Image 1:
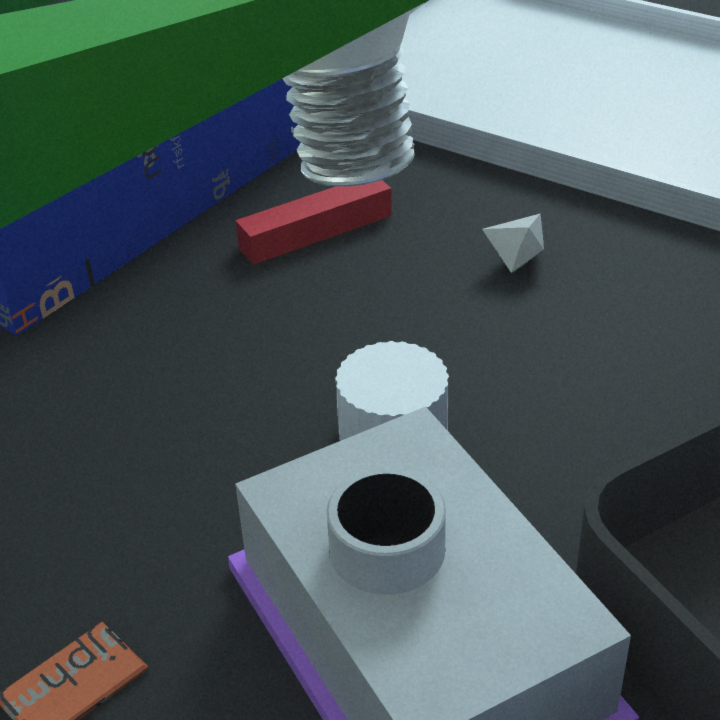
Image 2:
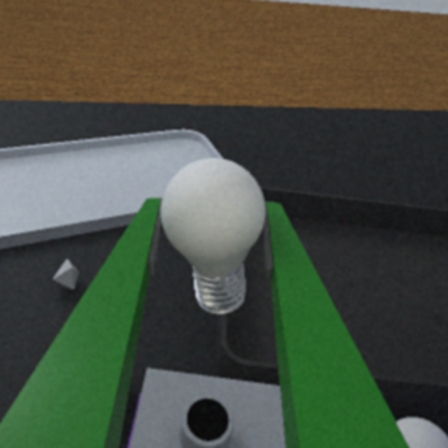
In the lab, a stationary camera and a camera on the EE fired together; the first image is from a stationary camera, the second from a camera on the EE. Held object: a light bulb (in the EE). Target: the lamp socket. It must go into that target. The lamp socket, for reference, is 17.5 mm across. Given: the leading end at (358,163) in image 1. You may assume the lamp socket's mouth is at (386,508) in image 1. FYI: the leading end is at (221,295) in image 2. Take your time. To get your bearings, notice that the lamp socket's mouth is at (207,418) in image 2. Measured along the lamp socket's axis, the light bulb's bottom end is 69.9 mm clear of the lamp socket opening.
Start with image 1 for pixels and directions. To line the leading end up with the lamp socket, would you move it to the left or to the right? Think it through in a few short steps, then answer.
Leading end at (358,163), lamp socket at (386,508)
Gap along the axis ≈ 69.9 mm
Pushed straight in, it lands at (370,500)
Its miss has a component of 14.9 px to the left
Scale that way ≈ 5.6 px/mm
Offset = 14.9 / 5.6 = 2.7 mm
Answer: Right

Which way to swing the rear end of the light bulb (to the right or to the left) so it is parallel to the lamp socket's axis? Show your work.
Leading end at (358,163)
10 mm back along its center line: (347,97)
If it were straight, that would be at (355,101)
The difference has a component of 8.0 px to the left
At about 7.24 px/mm, that's 8.0 / 7.24 = 1.1 mm
Its rear end leans asin(1.1 / 10) = 6° that way, so its leading end points to the right
Answer: Right

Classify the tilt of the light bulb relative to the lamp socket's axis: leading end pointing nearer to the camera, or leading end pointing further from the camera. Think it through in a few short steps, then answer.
Leading end at (358,163)
10 mm back along its center line: (347,97)
If it were straight, that would be at (355,101)
The difference has a component of 5.4 px further from the camera
At about 3.53 px/mm, that's 5.4 / 3.53 = 1.5 mm
Its rear end leans asin(1.5 / 10) = 9° that way, so its leading end points nearer to the camera
Answer: Nearer

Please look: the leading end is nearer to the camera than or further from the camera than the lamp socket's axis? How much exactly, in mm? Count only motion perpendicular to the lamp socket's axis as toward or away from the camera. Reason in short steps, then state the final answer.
Image 1: leading end at (358,163), lamp socket at (386,508)
Image 2: leading end at (221,295), lamp socket at (207,418)
Let g be the gap along the axis, d the offset away from image 1's camera, and s the offset to the right in image 1
s ≈ -2.7 mm
In image 1 it looks 49.0 mm out along the axis: 0.68 g + 0.73 d + 0.01 s = 49.0
In image 2 it looks -3.0 mm across the axis (right is positive): -0.92 d + 0.39 s = -3.0
Solving: g = 69.8 mm, d = 2.1 mm
Answer: 2.1 mm further
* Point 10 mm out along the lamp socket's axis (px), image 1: (385,469)
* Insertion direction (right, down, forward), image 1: [0.03, 0.76, 0.65]
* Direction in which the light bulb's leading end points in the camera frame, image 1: [0.14, 0.84, 0.52]
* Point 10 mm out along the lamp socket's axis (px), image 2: (210,403)
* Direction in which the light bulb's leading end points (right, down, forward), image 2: [0.06, 0.89, 0.45]
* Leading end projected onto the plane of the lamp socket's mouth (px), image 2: (199,421)

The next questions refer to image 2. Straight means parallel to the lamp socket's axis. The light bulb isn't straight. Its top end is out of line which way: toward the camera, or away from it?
toward

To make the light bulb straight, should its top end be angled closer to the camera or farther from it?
It should be angled farther from the camera.
